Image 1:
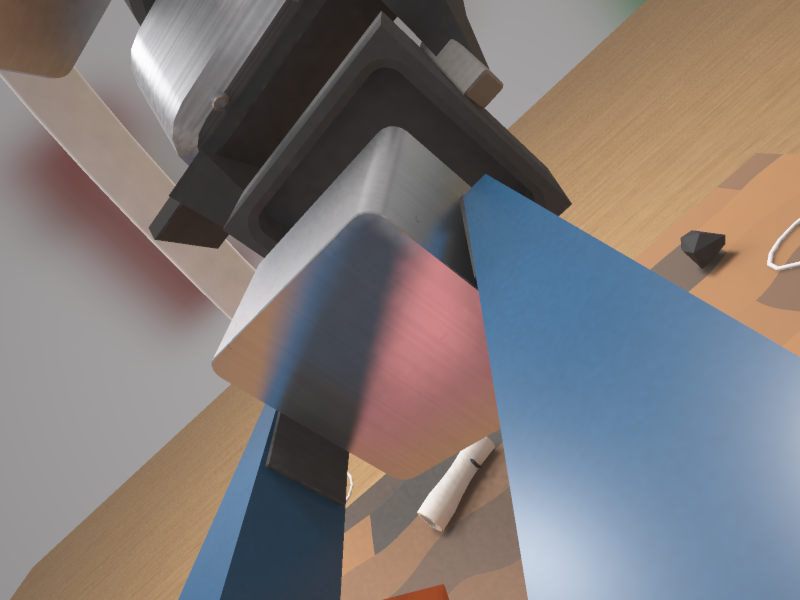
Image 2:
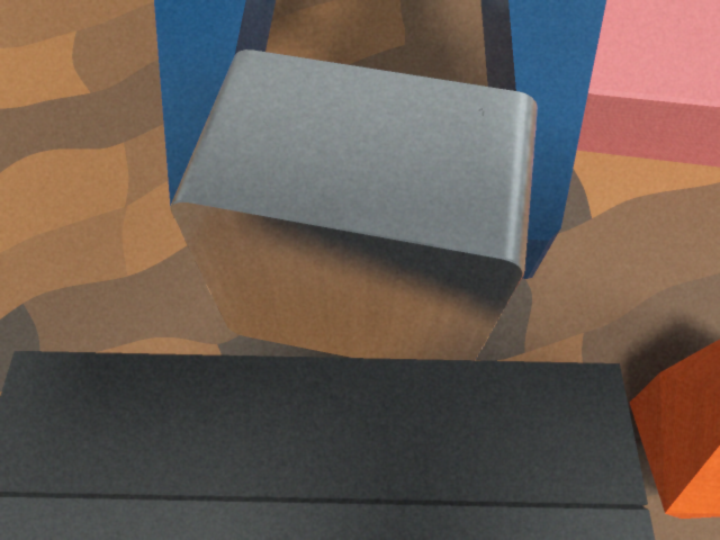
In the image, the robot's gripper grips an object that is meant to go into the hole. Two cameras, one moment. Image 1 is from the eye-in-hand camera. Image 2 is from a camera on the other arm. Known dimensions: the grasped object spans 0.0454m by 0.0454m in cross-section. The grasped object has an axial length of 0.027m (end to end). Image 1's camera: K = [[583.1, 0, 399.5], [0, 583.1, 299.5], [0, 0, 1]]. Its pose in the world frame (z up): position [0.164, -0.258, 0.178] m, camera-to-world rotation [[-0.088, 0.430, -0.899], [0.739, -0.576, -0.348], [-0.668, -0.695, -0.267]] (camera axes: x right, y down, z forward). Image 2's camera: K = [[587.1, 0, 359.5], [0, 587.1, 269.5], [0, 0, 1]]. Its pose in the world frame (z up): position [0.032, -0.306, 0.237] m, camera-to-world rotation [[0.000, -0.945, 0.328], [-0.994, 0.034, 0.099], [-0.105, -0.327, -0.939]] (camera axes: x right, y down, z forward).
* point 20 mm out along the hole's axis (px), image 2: (333, 294)
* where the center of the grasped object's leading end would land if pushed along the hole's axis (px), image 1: (402, 230)
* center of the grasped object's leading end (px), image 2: (344, 307)
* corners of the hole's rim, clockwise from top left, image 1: (383, 59), (544, 206), (405, 336), (249, 227)
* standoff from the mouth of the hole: 19 mm
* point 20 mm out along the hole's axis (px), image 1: (397, 259)
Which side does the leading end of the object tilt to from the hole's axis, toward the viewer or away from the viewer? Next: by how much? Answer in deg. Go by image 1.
7.4 deg toward
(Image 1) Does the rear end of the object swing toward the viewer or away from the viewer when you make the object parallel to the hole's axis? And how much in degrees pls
7.4 deg toward
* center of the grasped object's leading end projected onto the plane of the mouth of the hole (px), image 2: (339, 434)
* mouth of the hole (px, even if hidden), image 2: (328, 428)
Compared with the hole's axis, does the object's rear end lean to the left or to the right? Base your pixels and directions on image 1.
left
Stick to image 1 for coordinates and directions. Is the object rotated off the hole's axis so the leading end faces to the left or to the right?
right
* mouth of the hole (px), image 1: (396, 217)
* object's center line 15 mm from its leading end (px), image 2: (363, 226)
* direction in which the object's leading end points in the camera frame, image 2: [-0.20, 0.86, -0.46]
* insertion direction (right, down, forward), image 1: [-0.02, -0.53, 0.84]
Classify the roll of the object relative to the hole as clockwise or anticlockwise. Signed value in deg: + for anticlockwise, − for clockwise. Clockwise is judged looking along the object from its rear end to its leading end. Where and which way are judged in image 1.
0.0
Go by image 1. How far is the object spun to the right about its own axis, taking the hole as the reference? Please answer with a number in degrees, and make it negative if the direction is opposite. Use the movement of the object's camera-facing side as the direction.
0.0
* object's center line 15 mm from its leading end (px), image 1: (397, 323)
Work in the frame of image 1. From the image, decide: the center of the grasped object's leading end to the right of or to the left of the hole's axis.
right
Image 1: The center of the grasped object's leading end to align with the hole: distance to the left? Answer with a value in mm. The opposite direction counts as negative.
1
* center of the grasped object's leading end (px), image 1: (405, 272)
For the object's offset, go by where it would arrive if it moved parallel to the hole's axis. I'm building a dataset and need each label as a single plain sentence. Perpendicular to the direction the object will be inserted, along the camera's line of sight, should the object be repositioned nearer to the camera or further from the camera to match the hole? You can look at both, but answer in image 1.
It should be repositioned nearer to the camera.
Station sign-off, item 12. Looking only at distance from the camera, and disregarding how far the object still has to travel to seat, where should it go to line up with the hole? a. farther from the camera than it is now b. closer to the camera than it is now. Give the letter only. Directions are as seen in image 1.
b
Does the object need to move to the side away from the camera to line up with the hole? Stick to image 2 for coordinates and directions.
No
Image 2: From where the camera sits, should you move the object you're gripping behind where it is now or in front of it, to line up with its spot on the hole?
In front
